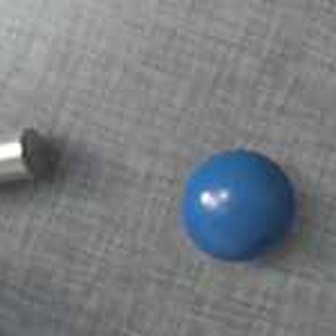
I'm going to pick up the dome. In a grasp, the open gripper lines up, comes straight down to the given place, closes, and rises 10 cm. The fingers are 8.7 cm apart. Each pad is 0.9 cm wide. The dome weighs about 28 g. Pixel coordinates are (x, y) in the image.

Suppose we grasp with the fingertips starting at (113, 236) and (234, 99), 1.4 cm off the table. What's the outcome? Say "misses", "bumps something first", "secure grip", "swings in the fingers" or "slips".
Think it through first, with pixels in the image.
Way in: clear.
Between the pads: nothing. They close 0.6 cm to the side of it.
Answer: misses
